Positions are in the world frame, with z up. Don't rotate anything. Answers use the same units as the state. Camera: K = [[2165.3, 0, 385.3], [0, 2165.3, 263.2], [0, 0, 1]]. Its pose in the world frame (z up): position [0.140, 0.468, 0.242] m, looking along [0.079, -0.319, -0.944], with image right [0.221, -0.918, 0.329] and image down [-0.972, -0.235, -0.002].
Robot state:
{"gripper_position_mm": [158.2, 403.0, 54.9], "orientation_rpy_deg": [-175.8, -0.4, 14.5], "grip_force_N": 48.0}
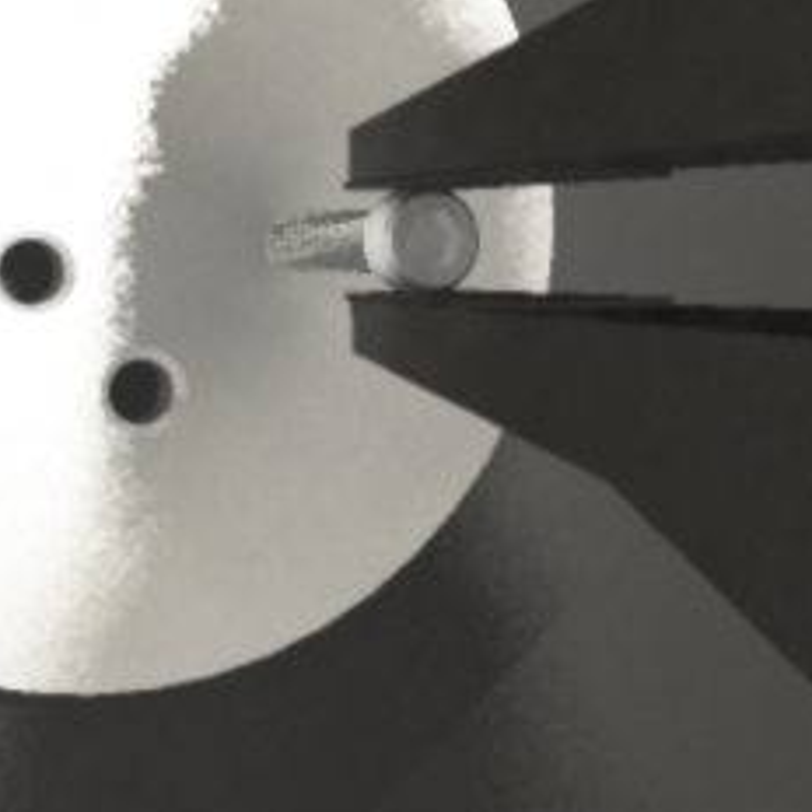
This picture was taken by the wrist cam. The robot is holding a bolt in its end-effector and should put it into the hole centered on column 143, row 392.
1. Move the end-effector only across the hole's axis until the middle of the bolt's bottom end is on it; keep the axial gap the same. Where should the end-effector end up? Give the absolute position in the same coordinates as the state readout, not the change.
[140.1, 413.5, 54.9]
